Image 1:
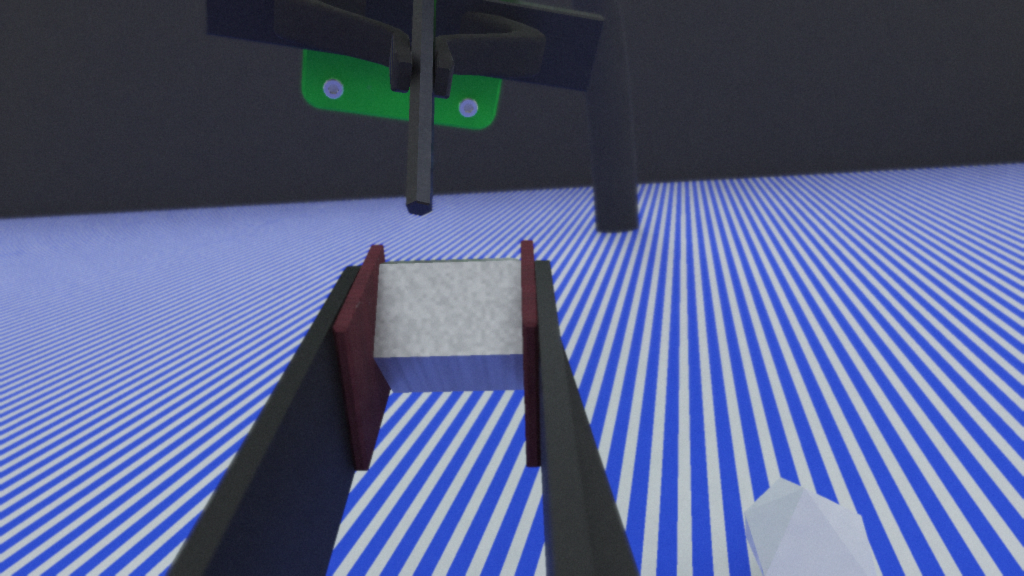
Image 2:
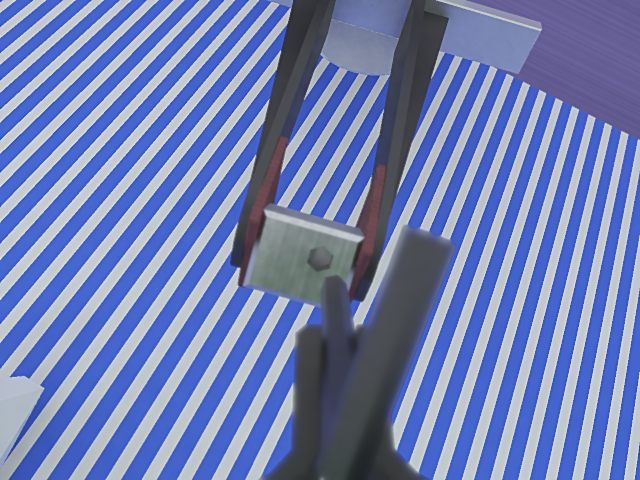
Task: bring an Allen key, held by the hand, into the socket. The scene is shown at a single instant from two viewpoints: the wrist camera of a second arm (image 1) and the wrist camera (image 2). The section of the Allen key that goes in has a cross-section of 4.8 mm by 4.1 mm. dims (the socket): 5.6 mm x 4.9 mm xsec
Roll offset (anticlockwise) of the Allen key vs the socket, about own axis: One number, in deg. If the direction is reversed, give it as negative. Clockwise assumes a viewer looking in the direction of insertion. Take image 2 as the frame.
-3

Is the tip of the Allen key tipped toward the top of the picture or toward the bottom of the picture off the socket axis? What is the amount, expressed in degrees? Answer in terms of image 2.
Up, 2°

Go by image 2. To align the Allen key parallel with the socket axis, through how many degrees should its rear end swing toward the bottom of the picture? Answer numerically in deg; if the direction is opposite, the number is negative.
-2

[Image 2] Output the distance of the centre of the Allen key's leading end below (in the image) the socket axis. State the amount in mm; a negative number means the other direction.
3

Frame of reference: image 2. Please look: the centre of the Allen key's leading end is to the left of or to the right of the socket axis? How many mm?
Right, 3 mm

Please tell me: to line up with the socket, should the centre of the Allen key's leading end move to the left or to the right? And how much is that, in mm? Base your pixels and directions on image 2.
Left, 3 mm

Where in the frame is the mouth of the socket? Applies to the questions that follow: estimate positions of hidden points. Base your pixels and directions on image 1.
[434, 275]

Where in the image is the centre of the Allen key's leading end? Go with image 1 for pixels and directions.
[419, 209]

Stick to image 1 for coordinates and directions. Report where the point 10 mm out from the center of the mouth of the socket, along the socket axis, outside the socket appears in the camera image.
[436, 221]

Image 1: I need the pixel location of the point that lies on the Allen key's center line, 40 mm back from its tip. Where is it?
[423, 34]

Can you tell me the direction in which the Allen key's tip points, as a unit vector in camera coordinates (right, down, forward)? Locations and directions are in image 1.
[0.03, 0.89, -0.45]

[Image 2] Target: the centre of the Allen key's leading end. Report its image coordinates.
[333, 286]

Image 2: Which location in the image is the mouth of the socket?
[320, 259]

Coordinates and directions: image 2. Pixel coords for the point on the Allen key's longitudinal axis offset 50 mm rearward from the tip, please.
[345, 412]

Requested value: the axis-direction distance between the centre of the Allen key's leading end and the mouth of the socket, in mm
13 mm

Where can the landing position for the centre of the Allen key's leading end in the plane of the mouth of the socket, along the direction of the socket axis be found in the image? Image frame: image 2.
[332, 271]

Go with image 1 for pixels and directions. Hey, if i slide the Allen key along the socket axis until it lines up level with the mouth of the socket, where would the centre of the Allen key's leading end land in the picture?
[416, 281]

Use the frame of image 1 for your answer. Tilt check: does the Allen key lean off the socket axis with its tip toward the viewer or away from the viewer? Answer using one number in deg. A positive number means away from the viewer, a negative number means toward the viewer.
-2

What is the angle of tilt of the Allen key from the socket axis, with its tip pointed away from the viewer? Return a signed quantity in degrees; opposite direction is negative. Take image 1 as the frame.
-2
